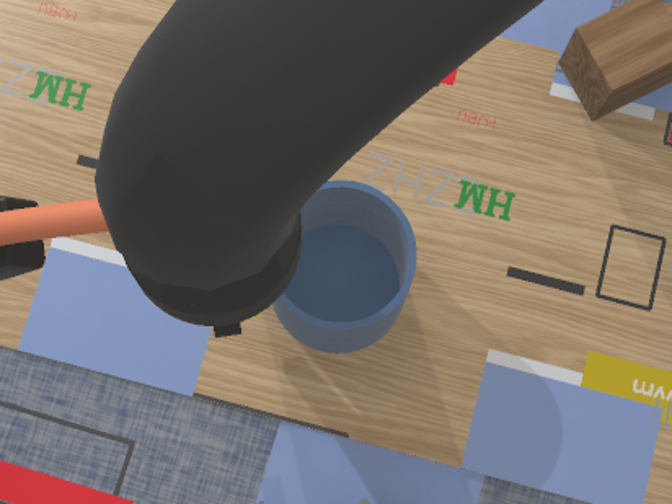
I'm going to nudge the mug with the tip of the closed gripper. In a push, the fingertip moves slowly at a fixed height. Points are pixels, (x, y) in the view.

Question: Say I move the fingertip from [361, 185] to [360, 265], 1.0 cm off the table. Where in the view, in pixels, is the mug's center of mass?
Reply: [329, 265]

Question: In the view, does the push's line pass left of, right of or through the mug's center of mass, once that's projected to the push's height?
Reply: Right of it

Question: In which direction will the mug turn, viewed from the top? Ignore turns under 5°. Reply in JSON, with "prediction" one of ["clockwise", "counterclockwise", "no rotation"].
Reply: {"prediction": "clockwise"}
